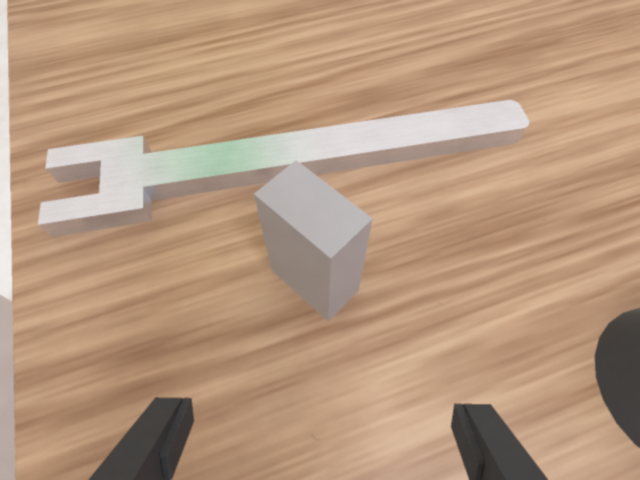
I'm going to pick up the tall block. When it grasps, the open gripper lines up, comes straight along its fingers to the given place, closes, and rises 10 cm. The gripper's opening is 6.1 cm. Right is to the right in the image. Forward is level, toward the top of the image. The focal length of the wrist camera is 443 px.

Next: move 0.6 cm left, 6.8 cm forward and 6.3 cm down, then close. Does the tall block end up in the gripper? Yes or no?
No

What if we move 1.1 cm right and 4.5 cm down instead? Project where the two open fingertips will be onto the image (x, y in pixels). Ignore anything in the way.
(262, 429) and (450, 433)

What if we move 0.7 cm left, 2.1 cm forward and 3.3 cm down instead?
(207, 356) and (395, 359)

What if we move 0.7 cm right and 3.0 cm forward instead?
(236, 290) and (463, 294)

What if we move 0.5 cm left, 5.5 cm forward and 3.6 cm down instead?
(226, 265) and (392, 267)

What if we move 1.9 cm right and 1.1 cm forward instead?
(277, 360) and (522, 364)

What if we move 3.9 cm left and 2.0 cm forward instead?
(51, 328) and (287, 332)
